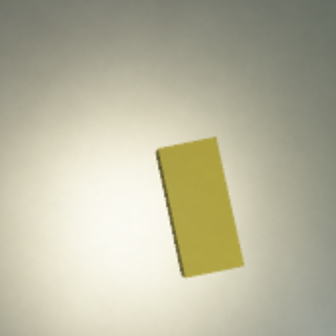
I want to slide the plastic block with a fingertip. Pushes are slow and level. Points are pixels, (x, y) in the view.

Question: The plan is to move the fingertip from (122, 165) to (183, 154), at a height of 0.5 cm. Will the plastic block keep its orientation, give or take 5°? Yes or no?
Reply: No
